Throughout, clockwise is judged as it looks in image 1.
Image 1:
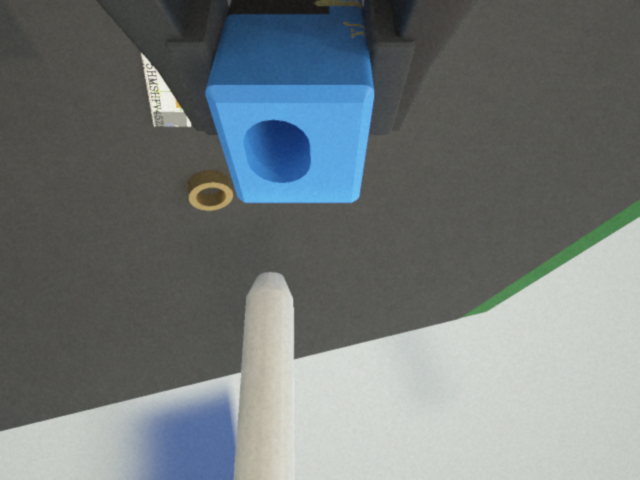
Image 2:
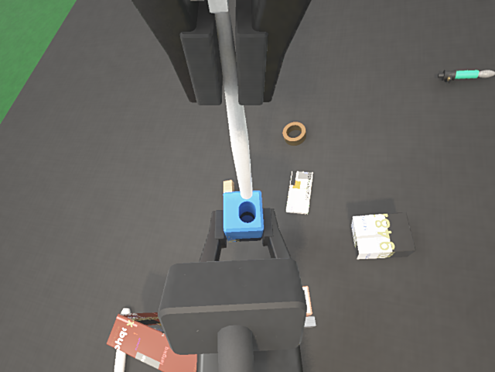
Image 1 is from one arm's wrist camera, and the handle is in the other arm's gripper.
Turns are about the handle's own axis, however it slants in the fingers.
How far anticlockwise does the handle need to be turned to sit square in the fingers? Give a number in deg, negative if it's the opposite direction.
0

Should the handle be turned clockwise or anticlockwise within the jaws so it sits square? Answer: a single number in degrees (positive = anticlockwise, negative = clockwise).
0
